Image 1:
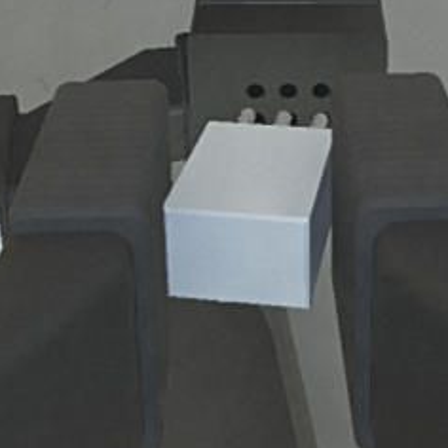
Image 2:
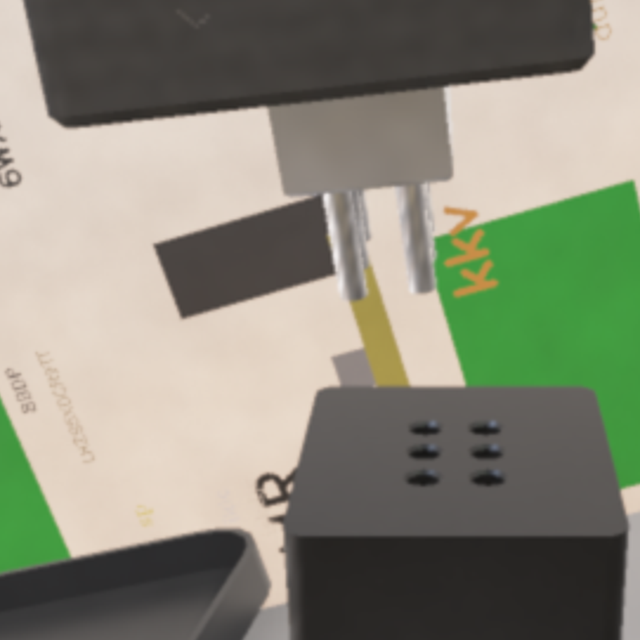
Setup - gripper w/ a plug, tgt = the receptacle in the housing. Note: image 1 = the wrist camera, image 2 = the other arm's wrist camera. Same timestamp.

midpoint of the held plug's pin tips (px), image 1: (284, 133)
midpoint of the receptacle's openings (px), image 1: (288, 106)
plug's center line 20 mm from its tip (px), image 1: (241, 244)
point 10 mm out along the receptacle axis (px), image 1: (287, 158)
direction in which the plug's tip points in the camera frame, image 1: [0.17, -0.30, 0.94]
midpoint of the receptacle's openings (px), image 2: (455, 451)
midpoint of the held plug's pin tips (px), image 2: (389, 262)
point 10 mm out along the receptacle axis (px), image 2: (455, 278)
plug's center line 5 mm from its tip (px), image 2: (376, 171)
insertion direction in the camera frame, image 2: [0.00, 0.90, 0.45]
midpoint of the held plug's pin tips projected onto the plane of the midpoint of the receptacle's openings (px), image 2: (393, 453)
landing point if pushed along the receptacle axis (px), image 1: (285, 78)
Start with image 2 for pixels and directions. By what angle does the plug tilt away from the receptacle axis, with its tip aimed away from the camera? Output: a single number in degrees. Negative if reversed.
+9
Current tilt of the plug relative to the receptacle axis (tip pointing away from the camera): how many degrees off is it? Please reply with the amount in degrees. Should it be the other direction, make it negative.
+9
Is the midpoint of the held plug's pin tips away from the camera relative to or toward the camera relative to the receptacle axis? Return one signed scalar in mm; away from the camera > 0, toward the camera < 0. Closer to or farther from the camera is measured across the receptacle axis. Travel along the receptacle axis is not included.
-0.2
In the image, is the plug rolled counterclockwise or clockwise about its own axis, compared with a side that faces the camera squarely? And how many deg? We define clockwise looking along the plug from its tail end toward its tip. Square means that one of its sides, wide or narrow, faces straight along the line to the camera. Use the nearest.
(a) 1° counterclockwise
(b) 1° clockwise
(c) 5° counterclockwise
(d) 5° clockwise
d
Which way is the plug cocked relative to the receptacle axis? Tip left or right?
right
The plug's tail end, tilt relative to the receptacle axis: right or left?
left
